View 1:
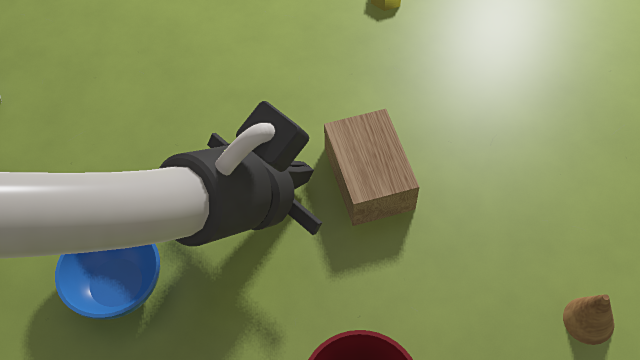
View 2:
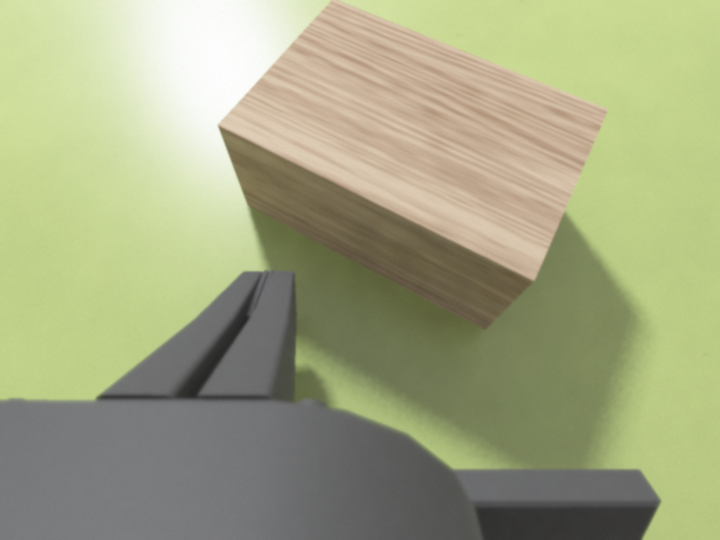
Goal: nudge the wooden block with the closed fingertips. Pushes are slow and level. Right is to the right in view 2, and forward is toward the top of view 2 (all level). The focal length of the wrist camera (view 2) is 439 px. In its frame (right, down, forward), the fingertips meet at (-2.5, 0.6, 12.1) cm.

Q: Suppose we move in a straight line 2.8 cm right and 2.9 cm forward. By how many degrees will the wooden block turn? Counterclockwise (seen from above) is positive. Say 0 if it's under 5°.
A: 0

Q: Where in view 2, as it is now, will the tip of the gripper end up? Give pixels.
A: (371, 204)

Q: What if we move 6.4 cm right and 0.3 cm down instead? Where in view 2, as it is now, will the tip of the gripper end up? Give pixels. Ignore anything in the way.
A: (499, 298)

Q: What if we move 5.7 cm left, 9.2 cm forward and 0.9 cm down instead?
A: (143, 72)

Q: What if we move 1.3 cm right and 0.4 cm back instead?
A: (318, 305)

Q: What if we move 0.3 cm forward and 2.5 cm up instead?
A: (254, 240)

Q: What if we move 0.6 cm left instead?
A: (248, 291)
